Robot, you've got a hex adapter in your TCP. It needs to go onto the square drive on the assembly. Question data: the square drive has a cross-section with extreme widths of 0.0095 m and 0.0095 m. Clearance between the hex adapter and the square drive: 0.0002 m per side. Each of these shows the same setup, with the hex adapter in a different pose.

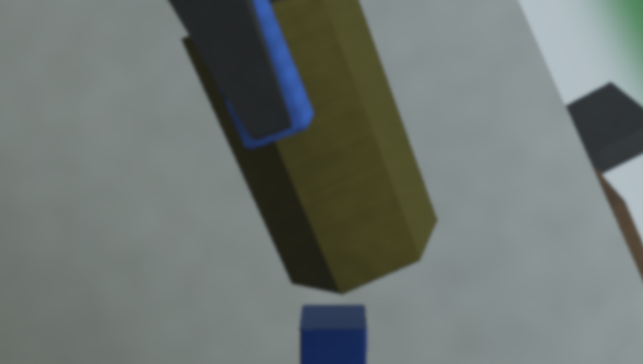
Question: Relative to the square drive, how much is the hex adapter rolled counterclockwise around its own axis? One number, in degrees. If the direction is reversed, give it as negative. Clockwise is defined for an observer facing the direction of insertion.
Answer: 9
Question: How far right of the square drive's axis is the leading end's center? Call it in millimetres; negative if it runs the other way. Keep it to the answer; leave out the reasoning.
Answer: 5
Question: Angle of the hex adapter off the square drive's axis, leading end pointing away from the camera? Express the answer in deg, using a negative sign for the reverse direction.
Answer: 7
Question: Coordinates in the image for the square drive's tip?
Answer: (333, 316)

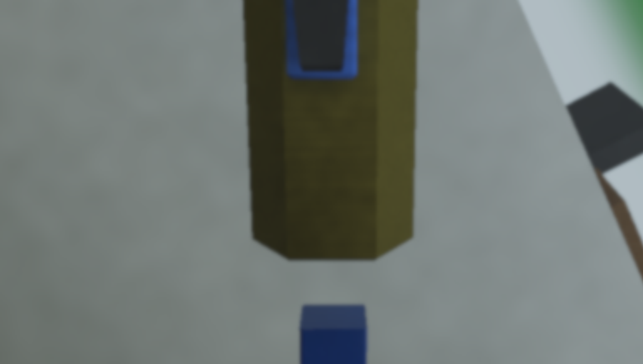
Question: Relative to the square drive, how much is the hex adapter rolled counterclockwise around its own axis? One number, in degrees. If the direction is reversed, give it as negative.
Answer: 0
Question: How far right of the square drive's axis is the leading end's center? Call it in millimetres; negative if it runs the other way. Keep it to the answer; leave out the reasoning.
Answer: 0
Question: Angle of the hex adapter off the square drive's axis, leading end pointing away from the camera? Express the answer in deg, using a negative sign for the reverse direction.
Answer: 0
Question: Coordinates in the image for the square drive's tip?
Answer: (333, 316)

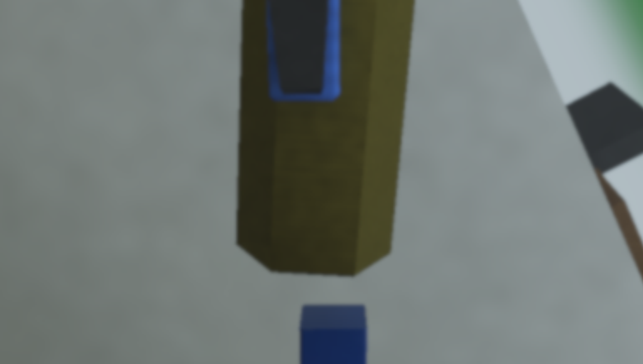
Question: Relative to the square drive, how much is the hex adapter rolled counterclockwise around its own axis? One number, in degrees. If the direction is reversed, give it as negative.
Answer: 1
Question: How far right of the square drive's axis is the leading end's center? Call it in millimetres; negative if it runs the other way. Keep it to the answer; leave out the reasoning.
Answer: -3
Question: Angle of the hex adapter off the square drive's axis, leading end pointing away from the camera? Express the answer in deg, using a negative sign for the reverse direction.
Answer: 3
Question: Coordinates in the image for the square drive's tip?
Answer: (333, 316)

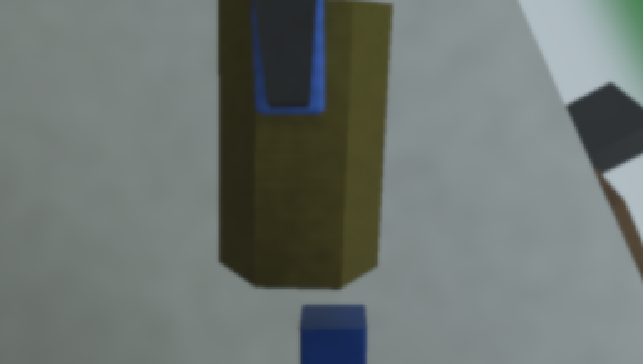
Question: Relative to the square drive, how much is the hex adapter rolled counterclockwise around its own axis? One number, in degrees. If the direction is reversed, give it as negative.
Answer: 2
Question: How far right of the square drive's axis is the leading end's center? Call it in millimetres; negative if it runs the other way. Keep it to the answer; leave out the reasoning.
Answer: -5
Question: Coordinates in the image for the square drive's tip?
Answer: (333, 316)

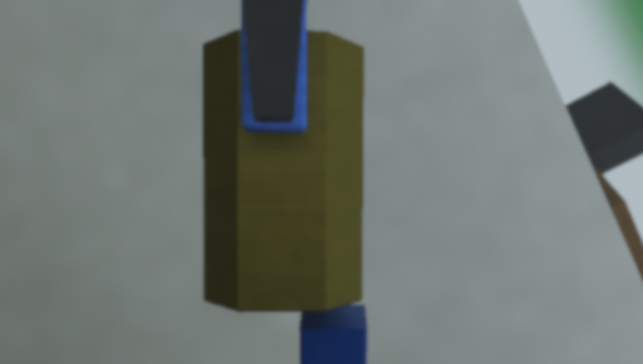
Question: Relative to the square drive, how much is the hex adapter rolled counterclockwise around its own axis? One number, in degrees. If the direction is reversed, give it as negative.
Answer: 3
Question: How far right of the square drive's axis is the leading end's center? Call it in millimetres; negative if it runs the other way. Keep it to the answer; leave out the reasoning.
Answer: -7
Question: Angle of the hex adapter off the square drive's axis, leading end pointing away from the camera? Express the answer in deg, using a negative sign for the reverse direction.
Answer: -13
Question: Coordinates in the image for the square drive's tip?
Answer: (333, 316)
